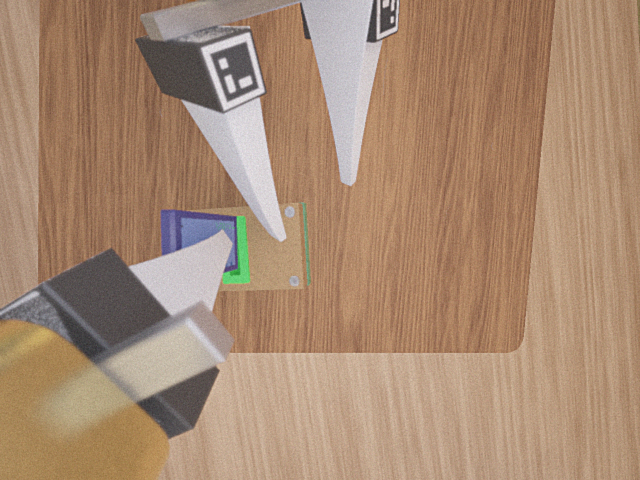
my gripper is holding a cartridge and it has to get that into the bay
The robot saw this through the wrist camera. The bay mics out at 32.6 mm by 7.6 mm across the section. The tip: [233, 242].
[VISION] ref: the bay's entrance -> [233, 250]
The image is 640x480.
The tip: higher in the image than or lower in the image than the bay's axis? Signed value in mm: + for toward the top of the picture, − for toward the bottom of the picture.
4.6
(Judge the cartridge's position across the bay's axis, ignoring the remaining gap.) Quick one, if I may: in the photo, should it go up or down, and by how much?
Down, 4.6 mm
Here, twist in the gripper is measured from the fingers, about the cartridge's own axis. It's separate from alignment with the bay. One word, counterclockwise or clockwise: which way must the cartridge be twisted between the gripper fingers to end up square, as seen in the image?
counterclockwise
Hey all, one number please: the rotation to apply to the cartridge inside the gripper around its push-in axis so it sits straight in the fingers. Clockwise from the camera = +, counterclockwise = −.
-27°
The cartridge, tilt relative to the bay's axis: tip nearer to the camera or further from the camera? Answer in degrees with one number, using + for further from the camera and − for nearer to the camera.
-3
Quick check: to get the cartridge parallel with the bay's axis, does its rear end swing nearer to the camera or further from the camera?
nearer
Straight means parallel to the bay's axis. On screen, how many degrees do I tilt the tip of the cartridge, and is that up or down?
3°, up
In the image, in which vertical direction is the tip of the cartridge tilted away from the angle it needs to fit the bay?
Down
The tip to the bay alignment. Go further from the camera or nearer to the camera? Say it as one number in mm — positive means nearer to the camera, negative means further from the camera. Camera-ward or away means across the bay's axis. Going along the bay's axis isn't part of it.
-5.5
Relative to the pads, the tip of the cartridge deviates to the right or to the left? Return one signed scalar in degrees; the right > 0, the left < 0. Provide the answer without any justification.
0
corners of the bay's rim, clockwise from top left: [225, 225], [236, 224], [240, 275], [229, 275]
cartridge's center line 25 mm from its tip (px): [209, 244]
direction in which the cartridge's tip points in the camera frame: [0.18, -0.03, 0.98]
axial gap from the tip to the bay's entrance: 9.2 mm
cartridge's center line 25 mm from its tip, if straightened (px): [211, 246]
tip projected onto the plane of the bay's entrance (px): [239, 241]
